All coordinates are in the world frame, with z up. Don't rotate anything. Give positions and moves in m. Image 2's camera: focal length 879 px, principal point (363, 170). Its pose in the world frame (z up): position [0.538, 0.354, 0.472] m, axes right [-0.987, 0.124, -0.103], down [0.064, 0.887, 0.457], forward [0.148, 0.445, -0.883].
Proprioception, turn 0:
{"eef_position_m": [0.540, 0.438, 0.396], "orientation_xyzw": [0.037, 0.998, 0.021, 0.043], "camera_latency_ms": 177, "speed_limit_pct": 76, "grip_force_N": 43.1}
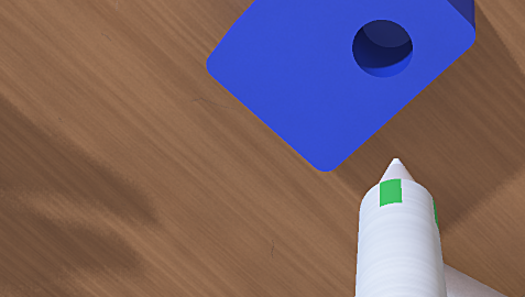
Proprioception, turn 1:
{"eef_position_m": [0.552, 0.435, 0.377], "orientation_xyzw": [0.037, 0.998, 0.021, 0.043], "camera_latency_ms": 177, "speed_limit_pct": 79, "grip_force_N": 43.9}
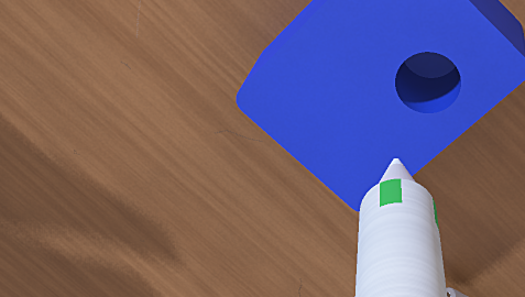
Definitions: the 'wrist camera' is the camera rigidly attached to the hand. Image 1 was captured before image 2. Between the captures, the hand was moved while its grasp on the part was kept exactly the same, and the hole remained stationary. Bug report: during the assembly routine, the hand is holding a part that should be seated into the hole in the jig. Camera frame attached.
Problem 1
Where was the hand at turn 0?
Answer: [0.540, 0.438, 0.396]
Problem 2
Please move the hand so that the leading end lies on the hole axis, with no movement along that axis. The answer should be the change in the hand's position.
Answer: [-0.007, -0.009, 0.000]
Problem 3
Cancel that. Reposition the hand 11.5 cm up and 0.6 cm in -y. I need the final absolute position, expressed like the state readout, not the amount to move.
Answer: [0.552, 0.429, 0.492]
